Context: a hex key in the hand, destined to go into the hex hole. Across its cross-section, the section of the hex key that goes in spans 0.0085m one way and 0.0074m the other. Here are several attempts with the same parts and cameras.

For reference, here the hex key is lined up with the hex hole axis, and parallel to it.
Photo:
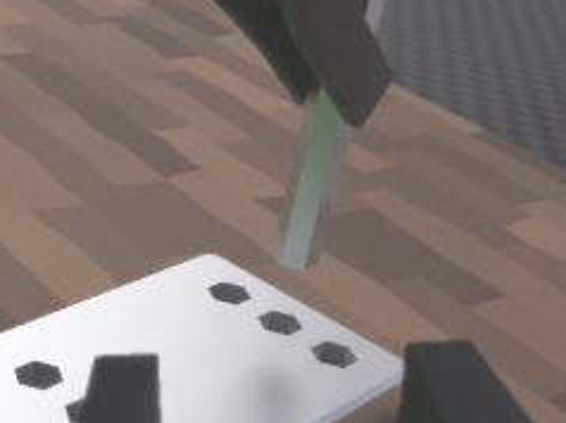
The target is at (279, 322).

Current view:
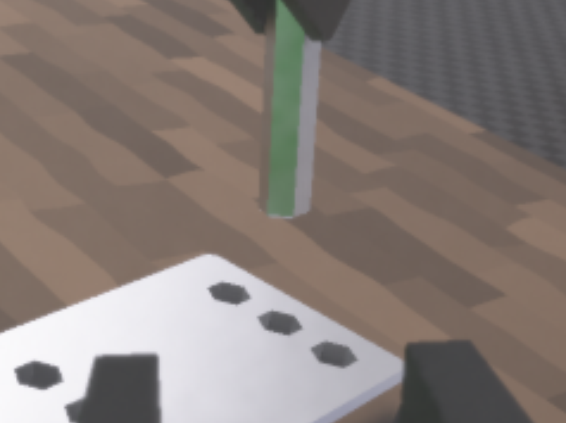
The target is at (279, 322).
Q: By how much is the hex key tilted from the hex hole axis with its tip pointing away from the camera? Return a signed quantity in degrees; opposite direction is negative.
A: -7

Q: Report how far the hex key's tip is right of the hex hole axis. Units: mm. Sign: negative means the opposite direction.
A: -4

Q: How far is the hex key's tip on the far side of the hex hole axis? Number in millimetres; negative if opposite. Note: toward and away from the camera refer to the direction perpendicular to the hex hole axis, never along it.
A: -11

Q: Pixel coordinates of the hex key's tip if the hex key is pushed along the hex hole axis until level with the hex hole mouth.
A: (253, 348)

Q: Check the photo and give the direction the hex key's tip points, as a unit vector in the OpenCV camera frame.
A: [0.02, 0.88, 0.47]

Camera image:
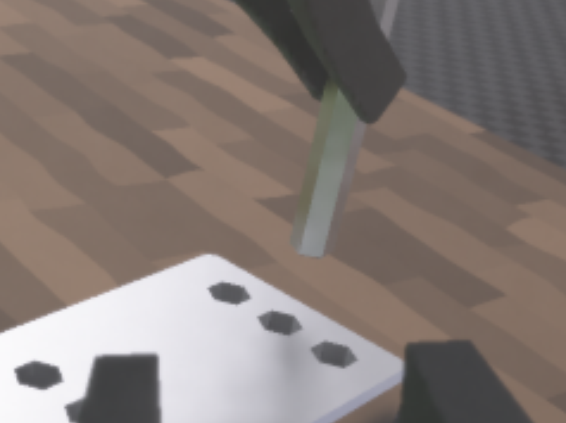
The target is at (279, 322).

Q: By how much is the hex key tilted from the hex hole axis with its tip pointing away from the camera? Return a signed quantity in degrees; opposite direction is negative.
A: 0

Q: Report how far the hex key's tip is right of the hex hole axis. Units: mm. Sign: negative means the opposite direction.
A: 2

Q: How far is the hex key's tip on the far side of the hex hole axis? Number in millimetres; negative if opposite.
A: 12

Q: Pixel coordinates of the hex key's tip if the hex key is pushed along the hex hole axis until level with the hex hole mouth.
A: (299, 296)

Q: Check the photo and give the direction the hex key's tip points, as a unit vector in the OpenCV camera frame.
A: [-0.11, 0.80, 0.59]

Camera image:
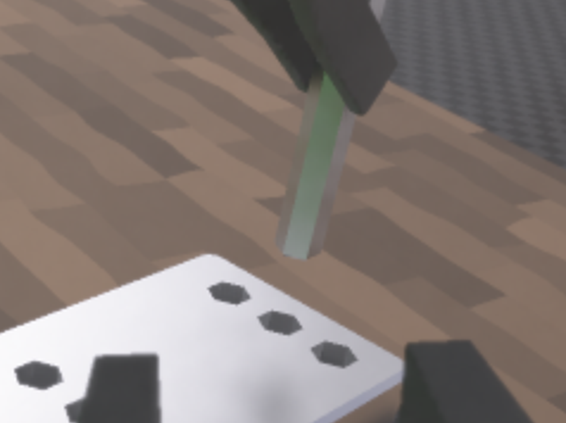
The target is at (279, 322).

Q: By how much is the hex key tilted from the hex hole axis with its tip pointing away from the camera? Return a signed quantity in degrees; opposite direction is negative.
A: -1

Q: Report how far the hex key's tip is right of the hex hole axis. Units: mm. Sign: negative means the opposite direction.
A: 0

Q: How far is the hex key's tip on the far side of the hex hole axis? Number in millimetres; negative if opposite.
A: 0

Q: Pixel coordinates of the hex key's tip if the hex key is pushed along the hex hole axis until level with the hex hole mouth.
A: (279, 322)

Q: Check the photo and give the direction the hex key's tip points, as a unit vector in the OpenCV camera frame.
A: [-0.12, 0.80, 0.58]

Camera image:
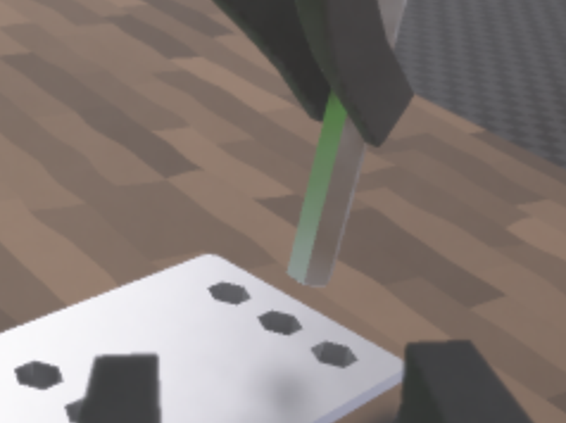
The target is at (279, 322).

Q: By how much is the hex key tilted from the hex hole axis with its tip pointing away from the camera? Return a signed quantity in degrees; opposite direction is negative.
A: 0

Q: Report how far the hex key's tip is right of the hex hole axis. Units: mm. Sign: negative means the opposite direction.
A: 3

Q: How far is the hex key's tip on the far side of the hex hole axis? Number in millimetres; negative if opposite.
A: -2

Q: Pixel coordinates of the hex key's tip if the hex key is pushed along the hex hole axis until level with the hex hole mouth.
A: (295, 331)

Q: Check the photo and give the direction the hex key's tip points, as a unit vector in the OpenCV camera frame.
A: [-0.12, 0.79, 0.60]

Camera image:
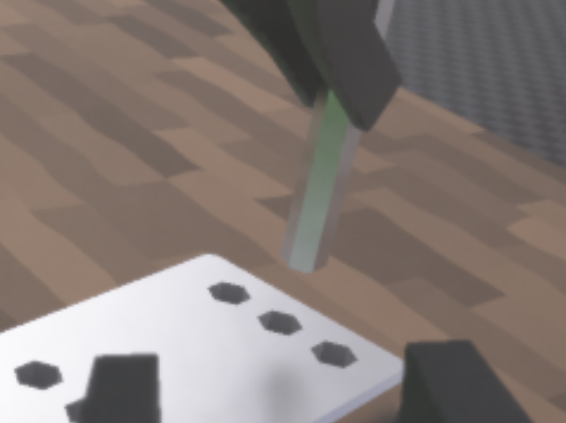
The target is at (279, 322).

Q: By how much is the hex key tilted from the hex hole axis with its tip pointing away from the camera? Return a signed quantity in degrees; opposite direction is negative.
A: 0

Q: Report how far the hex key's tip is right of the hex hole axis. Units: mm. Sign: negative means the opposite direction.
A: 1

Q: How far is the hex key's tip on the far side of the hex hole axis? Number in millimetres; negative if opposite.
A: 1

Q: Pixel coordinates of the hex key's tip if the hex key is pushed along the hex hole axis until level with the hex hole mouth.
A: (288, 322)

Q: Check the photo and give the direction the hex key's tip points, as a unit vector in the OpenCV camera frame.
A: [-0.11, 0.80, 0.59]

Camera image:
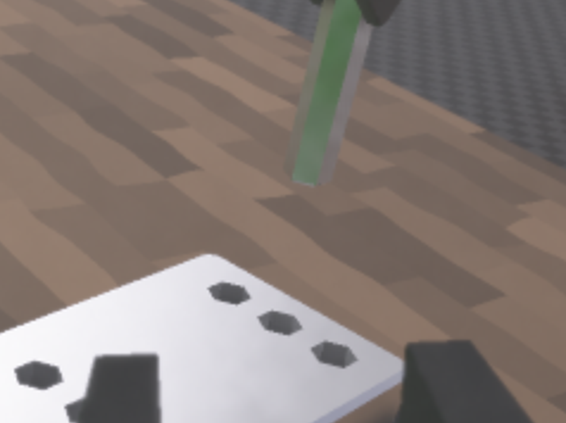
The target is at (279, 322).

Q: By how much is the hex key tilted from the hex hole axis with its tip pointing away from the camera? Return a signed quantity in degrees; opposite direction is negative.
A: -2

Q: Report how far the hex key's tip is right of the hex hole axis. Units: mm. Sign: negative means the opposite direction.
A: -1

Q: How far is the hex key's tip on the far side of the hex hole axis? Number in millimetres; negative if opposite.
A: 0

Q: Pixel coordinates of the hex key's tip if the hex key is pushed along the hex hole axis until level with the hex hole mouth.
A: (273, 320)

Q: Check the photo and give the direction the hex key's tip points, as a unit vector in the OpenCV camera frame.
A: [-0.14, 0.81, 0.57]

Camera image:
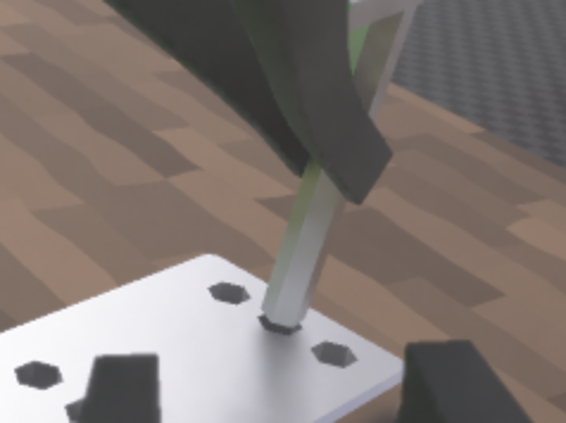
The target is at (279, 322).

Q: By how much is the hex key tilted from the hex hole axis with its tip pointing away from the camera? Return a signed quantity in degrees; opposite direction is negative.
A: 3

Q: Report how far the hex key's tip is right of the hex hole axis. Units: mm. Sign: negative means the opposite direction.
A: 0

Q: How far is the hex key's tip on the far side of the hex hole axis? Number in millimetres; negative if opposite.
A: 0

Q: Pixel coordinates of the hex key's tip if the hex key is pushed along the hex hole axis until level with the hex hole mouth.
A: (280, 322)

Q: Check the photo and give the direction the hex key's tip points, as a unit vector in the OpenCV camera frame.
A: [-0.18, 0.75, 0.64]
